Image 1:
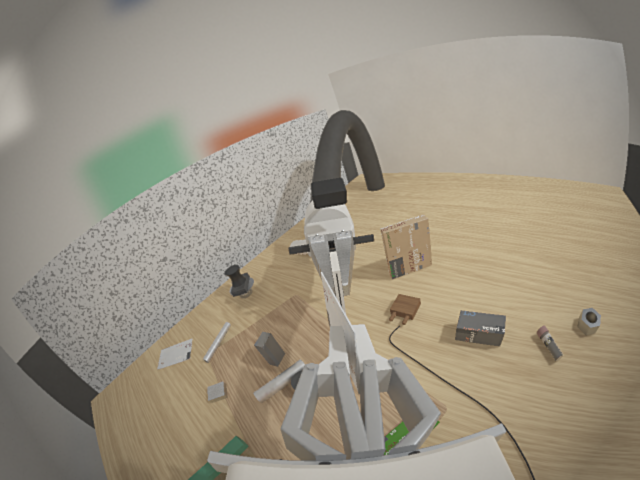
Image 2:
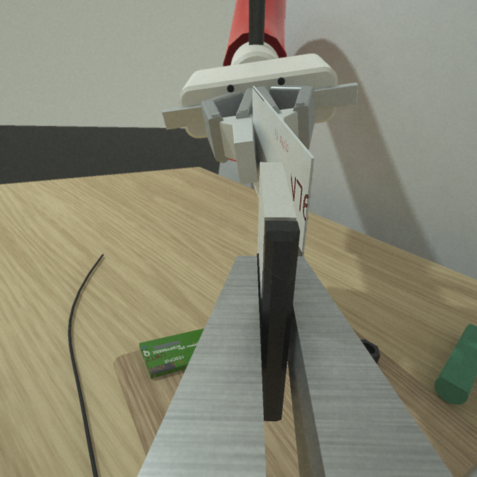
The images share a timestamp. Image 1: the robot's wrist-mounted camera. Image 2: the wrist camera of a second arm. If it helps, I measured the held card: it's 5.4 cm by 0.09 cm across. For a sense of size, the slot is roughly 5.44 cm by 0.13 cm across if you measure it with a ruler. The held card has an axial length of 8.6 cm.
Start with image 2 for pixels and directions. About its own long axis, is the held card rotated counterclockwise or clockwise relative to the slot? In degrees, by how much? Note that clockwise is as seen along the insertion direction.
2 degrees clockwise

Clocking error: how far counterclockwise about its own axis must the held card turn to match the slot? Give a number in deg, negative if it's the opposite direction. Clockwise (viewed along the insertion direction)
2

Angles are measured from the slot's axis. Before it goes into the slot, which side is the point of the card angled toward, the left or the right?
It's angled toward the right.

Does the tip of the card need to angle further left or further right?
Further left

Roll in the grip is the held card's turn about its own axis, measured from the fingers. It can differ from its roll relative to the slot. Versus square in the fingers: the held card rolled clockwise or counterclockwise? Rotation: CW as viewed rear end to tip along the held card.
counterclockwise

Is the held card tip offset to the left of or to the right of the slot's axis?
right

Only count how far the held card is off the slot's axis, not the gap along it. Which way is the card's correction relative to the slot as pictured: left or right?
Left

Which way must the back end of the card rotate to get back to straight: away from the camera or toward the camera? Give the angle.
Away from the camera, 9°

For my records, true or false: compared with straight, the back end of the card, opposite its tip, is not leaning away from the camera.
True

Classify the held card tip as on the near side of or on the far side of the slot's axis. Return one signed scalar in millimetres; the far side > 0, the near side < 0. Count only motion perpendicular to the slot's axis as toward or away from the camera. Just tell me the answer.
-1.3
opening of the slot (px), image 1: (340, 299)
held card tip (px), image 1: (325, 300)
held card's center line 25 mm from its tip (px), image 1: (332, 315)
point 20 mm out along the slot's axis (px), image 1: (342, 313)
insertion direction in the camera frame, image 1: [-0.03, -0.40, 0.92]
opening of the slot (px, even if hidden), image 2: (267, 248)
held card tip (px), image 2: (305, 233)
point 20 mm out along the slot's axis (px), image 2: (264, 221)
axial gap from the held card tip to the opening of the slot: 3.4 mm
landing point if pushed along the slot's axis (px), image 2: (306, 238)
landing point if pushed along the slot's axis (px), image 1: (325, 297)

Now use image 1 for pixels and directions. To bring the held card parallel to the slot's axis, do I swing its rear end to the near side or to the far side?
far side

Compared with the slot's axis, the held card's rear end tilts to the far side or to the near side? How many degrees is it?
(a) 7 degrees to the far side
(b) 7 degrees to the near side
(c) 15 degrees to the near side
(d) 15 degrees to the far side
b
